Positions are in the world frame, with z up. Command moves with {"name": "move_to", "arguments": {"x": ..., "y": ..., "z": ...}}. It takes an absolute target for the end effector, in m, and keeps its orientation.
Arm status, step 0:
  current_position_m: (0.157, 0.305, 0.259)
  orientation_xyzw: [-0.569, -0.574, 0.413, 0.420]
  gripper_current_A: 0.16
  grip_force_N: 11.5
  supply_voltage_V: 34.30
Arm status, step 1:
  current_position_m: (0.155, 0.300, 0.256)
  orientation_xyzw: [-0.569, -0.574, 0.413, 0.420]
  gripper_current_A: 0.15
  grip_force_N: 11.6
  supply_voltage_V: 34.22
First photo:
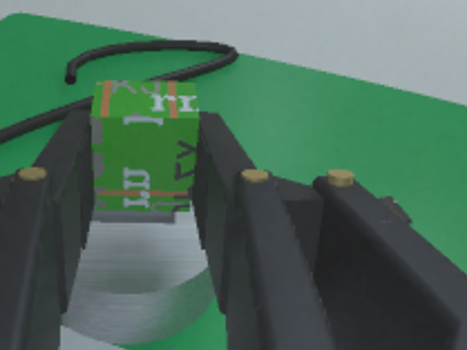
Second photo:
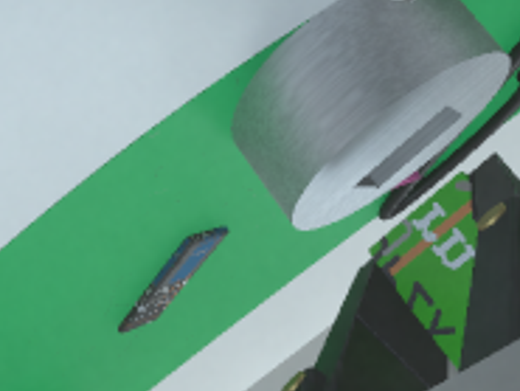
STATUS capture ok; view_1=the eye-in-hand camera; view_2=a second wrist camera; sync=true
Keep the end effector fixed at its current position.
{"name": "move_to", "arguments": {"x": 0.155, "y": 0.300, "z": 0.256}}
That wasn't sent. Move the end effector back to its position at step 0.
{"name": "move_to", "arguments": {"x": 0.157, "y": 0.305, "z": 0.259}}
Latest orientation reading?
[-0.569, -0.574, 0.413, 0.420]
